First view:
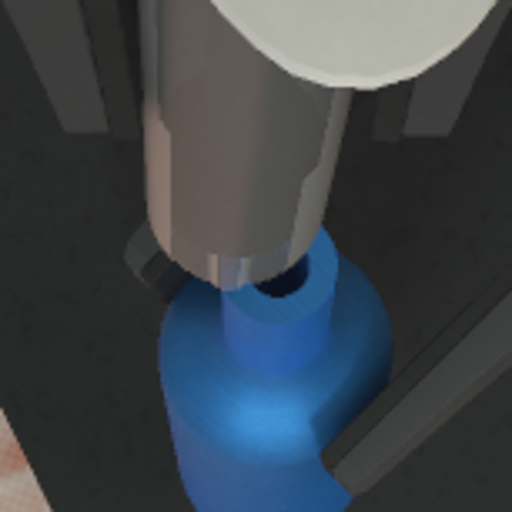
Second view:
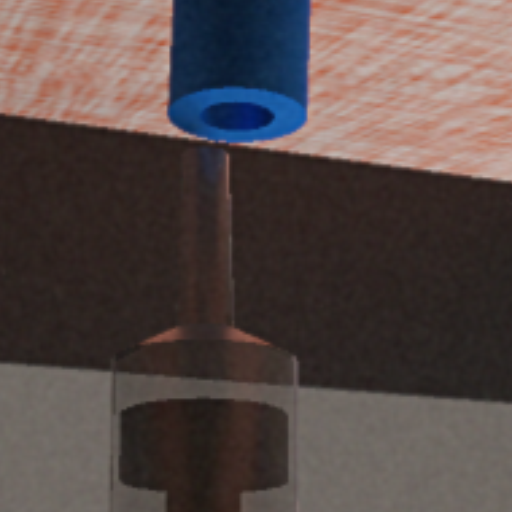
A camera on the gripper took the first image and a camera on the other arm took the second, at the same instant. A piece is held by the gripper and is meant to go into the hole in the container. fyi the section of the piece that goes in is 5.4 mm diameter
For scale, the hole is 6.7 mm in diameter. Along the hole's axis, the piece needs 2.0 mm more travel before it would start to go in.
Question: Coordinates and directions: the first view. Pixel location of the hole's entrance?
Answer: (278, 266)
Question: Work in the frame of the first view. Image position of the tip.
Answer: (228, 271)
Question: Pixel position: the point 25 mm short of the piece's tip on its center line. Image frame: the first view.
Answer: (237, 174)
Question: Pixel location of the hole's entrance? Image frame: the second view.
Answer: (237, 116)
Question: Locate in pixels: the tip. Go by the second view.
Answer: (205, 155)
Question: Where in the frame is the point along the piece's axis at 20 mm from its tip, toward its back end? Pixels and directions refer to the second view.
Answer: (204, 363)
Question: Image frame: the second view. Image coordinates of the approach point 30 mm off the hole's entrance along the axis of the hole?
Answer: (224, 446)
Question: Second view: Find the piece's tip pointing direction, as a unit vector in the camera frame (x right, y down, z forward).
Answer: [0.01, -0.98, 0.18]
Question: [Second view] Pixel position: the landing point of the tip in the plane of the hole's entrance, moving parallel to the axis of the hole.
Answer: (206, 135)
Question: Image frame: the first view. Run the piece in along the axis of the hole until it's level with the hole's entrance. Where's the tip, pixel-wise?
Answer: (228, 277)
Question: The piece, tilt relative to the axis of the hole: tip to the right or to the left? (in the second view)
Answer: left
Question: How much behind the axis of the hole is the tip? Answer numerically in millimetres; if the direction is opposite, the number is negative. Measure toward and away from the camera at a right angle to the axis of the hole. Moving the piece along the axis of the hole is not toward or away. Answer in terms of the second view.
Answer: +4.7
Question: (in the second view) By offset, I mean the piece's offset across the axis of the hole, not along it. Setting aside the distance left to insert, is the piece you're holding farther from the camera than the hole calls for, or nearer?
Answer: Farther
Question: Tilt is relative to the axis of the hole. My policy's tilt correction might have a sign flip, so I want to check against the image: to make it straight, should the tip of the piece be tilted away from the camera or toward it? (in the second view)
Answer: The tip should be tilted toward the camera.
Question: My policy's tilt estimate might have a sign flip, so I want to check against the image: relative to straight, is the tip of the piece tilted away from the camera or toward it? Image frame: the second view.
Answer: The tip is tilted away from the camera.
